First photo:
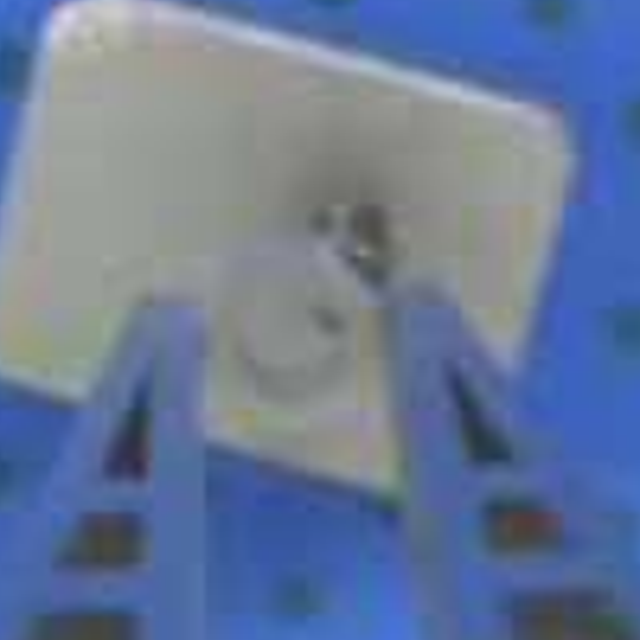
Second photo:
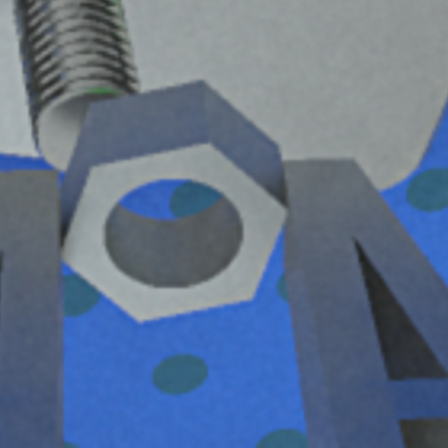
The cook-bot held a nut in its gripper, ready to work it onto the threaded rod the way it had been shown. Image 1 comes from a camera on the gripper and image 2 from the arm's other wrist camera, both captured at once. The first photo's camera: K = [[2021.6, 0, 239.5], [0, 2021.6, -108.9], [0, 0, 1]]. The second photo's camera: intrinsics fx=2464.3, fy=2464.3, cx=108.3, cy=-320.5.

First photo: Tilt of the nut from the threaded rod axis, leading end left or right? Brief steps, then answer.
Leading end at (289,316)
10 mm back along its center line: (294,370)
If it were straight, that would be at (280,361)
The difference has a component of 15.8 px right
At about 13.34 px/mm, that's 15.8 / 13.34 = 1.2 mm
Its tail end leans asin(1.2 / 10) = 7° that way, so its leading end points left
Answer: Left

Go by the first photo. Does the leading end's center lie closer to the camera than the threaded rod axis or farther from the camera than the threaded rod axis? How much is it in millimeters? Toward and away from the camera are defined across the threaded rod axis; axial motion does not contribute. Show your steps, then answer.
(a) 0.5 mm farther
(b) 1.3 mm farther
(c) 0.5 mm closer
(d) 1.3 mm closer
The first photo: leading end at (289,316), threaded rod at (348,292)
The second photo: leading end at (168,165), threaded rod at (91,134)
Let g be the gap along the axis, d the offset away from the first photo's camera, and s the offset to the right in the first photo
s ≈ -4.3 mm
In the first photo it looks 2.5 mm out along the axis: 0.32 g + 0.95 d + 0.04 s = 2.5
In the second photo it looks 3.0 mm out along the axis: 0.67 g - 0.71 d - 0.22 s = 3.0
Solving: g = 4.5 mm, d = 1.3 mm
Answer: b
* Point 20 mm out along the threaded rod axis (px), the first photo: (336,382)
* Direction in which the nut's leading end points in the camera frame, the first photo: [-0.01, -0.20, 0.98]
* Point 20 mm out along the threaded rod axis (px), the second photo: (133,358)
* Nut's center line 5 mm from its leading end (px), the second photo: (172,215)
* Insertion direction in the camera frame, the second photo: [-0.13, -0.51, 0.85]
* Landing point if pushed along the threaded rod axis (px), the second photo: (158,120)
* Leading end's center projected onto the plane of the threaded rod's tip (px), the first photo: (293,299)
